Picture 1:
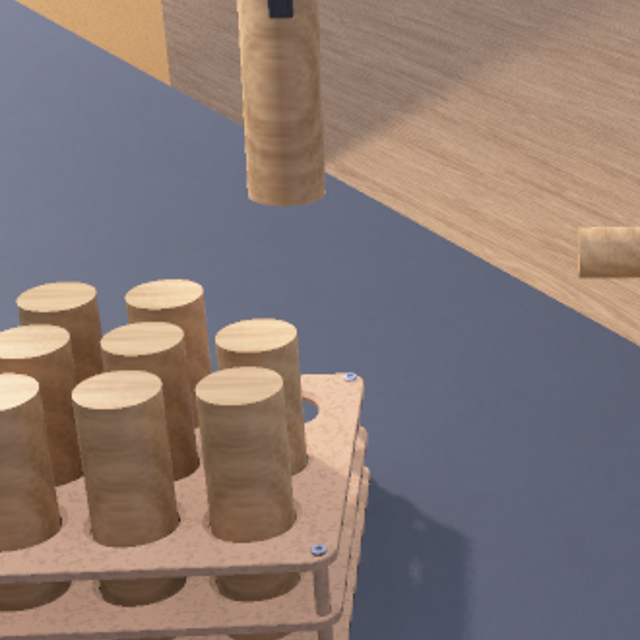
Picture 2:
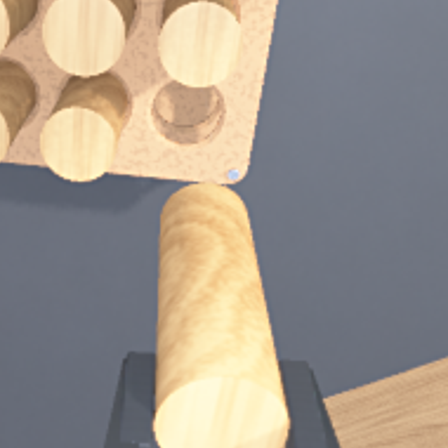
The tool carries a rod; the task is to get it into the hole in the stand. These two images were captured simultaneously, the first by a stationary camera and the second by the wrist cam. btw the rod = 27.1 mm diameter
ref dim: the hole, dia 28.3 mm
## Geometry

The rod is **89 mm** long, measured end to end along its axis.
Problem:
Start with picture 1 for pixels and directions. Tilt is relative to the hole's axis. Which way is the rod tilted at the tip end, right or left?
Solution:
Left
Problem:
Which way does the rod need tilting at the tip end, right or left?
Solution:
Right
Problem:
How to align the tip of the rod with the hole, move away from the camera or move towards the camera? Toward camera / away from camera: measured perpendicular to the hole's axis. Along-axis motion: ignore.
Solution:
towards
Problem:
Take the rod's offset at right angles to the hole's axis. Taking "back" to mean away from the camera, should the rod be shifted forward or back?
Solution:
forward
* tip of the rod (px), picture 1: (287, 194)
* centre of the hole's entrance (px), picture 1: (281, 408)
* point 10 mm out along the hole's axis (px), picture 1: (278, 384)
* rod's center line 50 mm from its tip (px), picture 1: (280, 56)
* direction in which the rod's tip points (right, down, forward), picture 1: [-0.04, 0.93, 0.37]
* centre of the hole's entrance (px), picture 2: (185, 113)
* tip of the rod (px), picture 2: (203, 222)
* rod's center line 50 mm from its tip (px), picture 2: (211, 316)
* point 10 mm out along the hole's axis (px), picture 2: (185, 121)
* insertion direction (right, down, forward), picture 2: [0.08, -0.49, 0.87]
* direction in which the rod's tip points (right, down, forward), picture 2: [0.06, -0.52, 0.85]
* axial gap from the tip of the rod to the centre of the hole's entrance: 83 mm
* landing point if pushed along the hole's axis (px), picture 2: (198, 133)
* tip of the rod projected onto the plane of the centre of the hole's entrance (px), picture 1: (303, 400)
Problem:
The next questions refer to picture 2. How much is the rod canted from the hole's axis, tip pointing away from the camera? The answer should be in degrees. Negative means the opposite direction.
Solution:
-2
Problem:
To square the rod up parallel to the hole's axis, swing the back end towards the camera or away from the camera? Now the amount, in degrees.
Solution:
towards, 2 degrees
